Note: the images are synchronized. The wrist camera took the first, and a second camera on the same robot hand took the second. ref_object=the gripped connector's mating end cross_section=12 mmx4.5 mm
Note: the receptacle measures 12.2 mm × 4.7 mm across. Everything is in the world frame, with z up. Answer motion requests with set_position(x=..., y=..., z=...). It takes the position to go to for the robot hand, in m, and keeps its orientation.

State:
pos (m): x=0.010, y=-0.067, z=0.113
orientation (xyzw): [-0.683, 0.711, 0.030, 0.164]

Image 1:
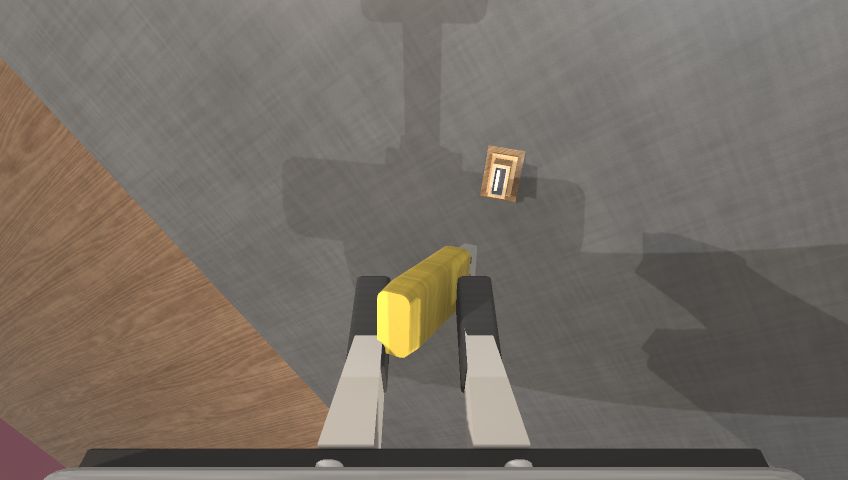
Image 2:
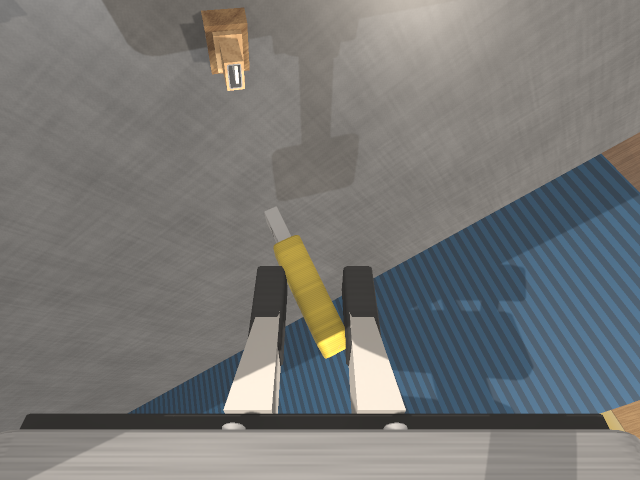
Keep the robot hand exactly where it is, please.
set_position(x=0.010, y=-0.067, z=0.113)
